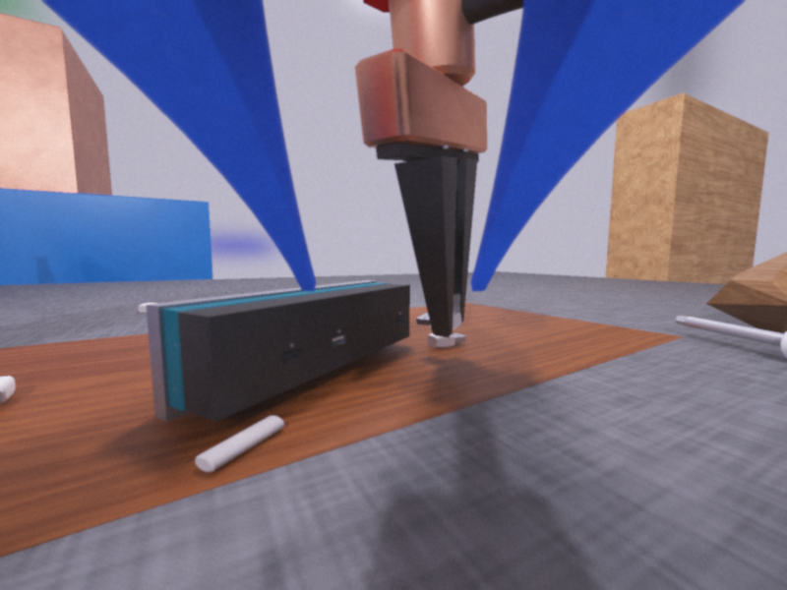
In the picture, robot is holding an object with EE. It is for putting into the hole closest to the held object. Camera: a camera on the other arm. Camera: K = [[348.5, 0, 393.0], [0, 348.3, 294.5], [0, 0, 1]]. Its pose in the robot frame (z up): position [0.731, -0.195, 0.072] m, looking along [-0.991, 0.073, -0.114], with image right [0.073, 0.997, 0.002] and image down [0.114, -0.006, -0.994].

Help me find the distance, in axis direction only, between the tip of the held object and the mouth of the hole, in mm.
18.4
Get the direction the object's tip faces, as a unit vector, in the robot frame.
[-0.71, -0.70, -0.06]
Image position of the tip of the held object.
x=421, y=318
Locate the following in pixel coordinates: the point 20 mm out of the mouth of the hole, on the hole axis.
x=423, y=322
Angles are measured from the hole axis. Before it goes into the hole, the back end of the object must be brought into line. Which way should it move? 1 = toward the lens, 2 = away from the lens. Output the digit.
2
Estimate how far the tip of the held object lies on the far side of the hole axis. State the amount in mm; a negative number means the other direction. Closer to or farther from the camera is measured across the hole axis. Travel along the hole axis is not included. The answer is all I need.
-2.2
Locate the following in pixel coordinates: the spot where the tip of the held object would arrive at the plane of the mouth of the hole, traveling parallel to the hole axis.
x=398, y=316
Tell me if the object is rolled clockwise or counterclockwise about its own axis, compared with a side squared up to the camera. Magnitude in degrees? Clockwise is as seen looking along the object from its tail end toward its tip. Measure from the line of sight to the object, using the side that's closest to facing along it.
Hard to tell from this view: probably between 11° counterclockwise and 40° counterclockwise. A closer look or another angle would help.
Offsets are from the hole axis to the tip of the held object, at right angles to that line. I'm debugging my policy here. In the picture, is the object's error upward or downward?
Upward
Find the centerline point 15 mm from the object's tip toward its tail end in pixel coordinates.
x=438, y=319
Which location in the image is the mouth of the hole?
x=399, y=320
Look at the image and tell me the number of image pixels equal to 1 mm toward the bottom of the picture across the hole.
1.3
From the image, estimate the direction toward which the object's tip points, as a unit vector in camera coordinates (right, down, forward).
[-0.75, -0.01, 0.66]
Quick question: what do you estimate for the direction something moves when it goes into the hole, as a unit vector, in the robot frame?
[-0.56, -0.83, 0.00]
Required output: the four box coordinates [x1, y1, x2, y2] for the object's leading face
[415, 313, 426, 324]
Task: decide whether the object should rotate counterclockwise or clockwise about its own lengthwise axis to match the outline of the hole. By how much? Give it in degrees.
Unclear from this view: somewhere between 23° clockwise and 5° counterclockwise. I'd look again from closer, or from another side.
